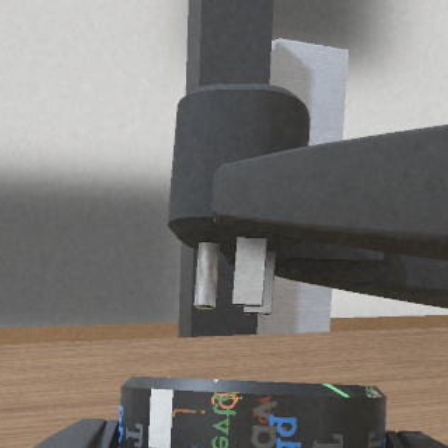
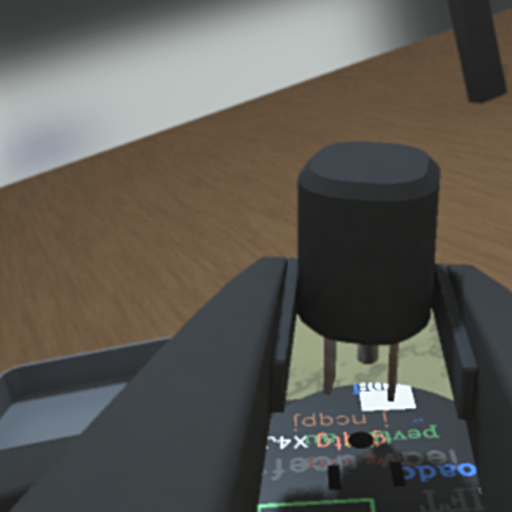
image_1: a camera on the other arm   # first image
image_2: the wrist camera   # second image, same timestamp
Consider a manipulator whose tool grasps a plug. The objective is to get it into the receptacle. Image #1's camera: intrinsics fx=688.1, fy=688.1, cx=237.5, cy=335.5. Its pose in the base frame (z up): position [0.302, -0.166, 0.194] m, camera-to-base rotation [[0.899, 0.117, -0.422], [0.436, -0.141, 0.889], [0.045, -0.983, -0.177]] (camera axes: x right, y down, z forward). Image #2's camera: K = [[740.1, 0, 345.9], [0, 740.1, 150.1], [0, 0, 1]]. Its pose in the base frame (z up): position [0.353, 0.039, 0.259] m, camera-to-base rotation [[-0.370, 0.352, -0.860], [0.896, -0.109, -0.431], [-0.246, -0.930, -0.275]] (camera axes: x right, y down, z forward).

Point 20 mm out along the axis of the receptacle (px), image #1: (257, 290)
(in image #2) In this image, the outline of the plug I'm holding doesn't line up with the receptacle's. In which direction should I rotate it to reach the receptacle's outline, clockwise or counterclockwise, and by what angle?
Counterclockwise, 13°.
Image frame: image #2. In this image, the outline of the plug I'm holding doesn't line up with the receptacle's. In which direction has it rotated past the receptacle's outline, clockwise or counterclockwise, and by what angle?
Clockwise, 13°.
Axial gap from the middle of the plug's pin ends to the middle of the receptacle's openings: 15.6 mm
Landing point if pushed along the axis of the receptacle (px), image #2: (363, 439)
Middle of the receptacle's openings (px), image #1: (254, 381)
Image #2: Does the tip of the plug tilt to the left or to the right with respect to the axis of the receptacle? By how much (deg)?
2° left
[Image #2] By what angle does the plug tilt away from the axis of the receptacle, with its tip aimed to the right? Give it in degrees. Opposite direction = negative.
-2
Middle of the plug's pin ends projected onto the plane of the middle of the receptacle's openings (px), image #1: (227, 380)
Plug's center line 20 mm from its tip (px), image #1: (236, 221)
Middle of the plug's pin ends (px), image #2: (363, 375)
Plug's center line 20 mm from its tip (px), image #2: (366, 289)
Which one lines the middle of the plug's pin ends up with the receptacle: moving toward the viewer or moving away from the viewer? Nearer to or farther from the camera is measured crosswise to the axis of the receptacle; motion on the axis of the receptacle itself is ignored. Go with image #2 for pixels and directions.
Toward
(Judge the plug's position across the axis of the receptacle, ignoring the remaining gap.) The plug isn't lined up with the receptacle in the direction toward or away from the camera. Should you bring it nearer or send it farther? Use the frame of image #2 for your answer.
Nearer
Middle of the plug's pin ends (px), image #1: (230, 309)
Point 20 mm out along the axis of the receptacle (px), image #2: (363, 372)
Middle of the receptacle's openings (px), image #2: (363, 458)
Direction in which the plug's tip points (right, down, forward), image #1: [-0.07, 0.99, -0.09]
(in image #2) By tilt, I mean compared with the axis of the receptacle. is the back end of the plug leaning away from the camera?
no
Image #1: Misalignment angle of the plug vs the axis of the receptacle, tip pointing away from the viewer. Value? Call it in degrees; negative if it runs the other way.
-2
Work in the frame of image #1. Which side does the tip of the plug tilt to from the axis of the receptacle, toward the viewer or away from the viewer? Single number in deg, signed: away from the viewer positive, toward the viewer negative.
-2
